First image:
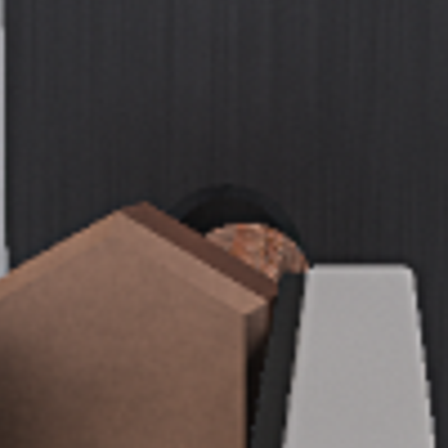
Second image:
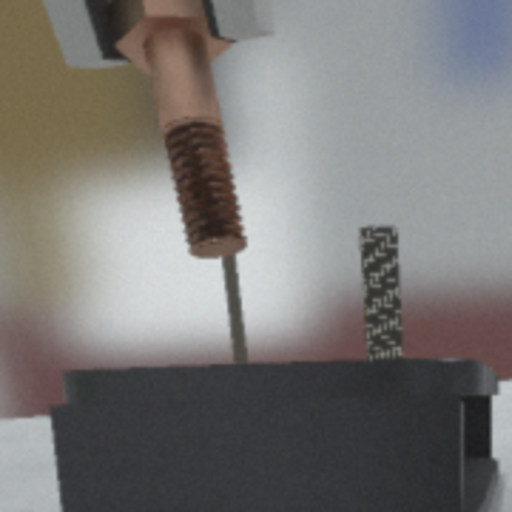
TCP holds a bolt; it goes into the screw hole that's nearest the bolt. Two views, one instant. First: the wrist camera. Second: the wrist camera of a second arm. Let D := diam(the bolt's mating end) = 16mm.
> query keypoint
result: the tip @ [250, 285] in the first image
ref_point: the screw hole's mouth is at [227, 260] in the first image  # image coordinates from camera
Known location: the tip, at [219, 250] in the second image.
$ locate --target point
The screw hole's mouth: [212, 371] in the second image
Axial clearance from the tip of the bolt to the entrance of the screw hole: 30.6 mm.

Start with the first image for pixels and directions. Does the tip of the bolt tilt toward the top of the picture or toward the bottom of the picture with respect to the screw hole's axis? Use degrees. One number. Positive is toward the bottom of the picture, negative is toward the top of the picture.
0
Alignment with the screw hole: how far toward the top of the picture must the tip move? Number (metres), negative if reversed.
-0.0007
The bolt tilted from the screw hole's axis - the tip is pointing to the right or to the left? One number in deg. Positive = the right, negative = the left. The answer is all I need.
9
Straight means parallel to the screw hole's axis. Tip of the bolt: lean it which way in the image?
Left
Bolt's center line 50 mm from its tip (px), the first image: [145, 363]
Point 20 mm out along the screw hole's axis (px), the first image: [221, 280]
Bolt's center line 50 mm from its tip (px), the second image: [174, 43]
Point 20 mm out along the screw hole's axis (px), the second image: [206, 293]
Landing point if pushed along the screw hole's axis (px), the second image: [227, 371]
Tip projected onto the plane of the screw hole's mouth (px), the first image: [256, 255]
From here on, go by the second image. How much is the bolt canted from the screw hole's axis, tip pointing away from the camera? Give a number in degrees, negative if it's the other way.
-4
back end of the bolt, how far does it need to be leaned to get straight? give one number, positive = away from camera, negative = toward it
-4°
